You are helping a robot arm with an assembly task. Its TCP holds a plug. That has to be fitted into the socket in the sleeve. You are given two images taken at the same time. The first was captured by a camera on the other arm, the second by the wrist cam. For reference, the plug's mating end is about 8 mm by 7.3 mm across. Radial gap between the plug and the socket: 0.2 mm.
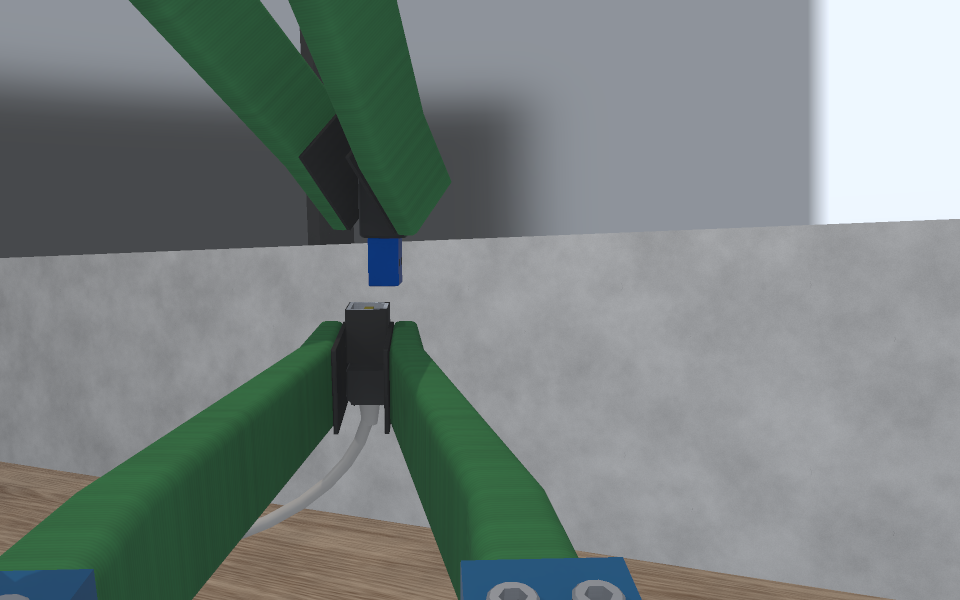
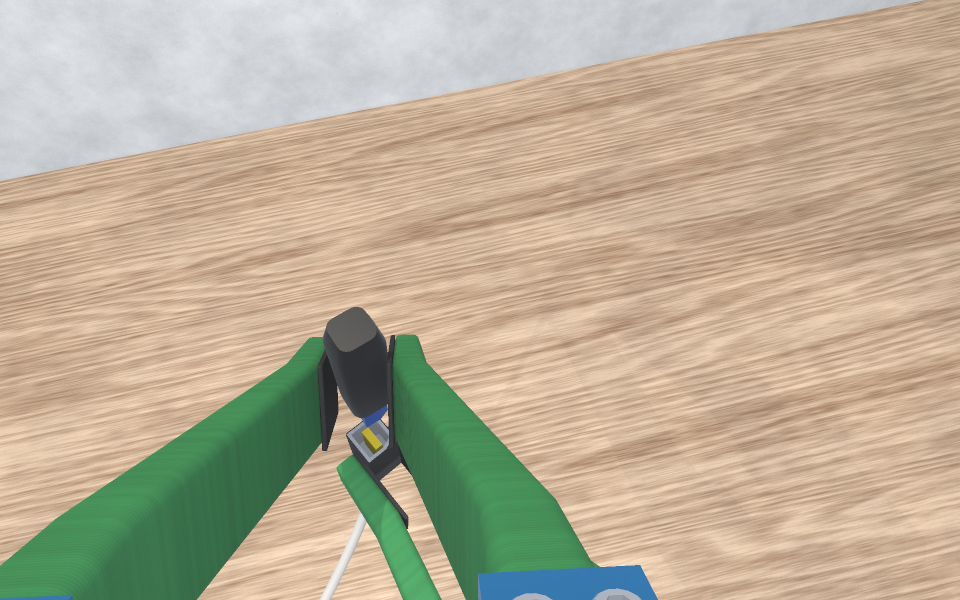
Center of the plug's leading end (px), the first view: x=386, y=284
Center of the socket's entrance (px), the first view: x=368, y=305
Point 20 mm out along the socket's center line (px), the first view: x=367, y=223
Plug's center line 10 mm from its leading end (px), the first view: x=385, y=244
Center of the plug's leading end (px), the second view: x=371, y=408
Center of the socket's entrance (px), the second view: x=371, y=437
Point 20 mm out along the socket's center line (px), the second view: x=365, y=413
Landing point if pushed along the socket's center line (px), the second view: x=372, y=414
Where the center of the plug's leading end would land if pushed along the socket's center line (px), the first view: x=386, y=302
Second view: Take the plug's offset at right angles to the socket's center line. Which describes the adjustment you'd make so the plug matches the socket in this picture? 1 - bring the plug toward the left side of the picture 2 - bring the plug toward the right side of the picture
1
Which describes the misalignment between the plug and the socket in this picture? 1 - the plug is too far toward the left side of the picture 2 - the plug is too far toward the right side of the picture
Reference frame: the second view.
2
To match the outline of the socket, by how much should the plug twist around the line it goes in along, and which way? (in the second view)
Anticlockwise, 6°.
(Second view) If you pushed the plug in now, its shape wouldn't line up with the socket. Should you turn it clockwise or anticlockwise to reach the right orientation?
Turn it anticlockwise.
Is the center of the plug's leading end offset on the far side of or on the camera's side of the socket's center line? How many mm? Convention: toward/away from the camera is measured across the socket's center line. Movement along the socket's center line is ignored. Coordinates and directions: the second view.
Far side, 6 mm
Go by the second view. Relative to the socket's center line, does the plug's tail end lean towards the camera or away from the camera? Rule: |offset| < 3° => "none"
none
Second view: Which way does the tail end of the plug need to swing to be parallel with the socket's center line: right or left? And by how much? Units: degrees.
0°
